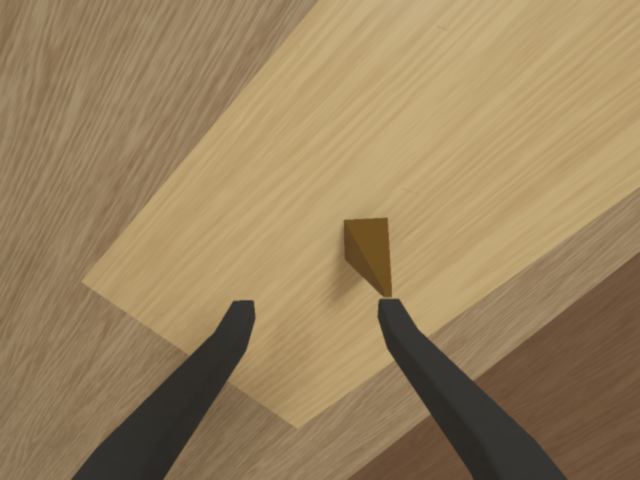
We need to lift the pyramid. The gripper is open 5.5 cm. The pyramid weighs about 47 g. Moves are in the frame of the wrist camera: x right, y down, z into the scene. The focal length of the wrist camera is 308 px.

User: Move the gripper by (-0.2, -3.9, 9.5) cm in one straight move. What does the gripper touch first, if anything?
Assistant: Nothing

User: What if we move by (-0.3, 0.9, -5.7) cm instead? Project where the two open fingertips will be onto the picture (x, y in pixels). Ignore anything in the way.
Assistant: (195, 394) and (405, 391)

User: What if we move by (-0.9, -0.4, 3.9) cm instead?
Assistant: (254, 287) and (349, 286)

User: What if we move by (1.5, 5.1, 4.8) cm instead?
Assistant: (296, 377) and (387, 375)

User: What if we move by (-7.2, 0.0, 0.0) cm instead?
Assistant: (93, 310) and (217, 308)
